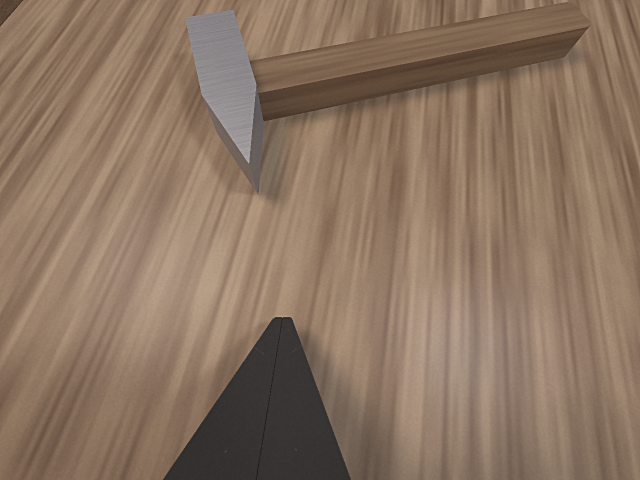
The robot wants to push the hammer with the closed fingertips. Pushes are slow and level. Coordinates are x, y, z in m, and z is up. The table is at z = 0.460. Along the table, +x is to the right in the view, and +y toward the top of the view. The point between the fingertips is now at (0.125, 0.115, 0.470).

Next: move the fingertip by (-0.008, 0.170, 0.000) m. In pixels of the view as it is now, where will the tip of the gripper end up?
(282, 15)

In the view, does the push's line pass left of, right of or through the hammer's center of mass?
Right of it

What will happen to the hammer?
It slides, and turns counterclockwise by about 50° (seen from above).

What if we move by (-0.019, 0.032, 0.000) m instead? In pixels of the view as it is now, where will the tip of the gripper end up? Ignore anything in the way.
(240, 241)

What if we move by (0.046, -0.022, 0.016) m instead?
(433, 394)

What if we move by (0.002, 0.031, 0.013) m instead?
(288, 228)

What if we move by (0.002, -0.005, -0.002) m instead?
(287, 337)

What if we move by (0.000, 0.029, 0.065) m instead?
(263, 133)

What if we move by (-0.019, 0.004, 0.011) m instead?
(222, 306)
